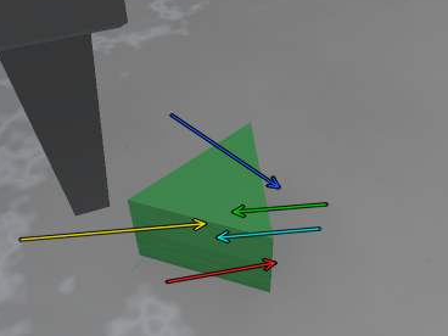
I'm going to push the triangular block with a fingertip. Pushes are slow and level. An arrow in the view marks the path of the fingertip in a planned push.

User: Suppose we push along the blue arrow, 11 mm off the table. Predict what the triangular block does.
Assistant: It slides, and turns clockwise by about 55° (seen from above).

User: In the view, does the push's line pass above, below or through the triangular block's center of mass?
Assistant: Above it

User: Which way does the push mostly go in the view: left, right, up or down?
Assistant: right

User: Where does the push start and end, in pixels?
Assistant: From (171, 115) to (278, 187)
